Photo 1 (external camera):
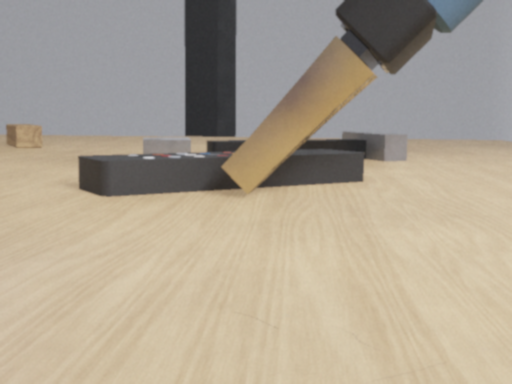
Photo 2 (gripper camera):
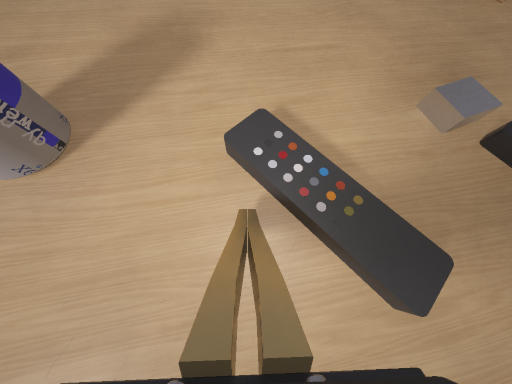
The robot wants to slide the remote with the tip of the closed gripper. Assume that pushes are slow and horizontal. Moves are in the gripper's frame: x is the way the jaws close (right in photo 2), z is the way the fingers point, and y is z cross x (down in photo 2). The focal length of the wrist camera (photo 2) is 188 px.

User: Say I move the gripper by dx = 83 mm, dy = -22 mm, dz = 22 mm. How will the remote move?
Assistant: It slides, and turns clockwise by about 25° (seen from above).

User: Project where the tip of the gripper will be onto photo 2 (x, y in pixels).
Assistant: (348, 183)
